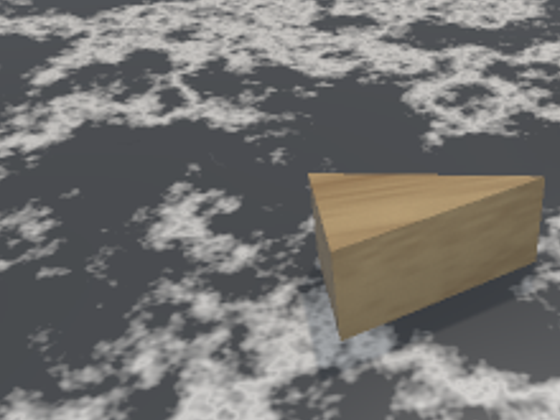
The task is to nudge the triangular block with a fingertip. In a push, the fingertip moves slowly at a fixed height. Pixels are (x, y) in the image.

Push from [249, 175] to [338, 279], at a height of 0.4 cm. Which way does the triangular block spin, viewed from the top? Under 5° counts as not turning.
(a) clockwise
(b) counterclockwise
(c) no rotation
b
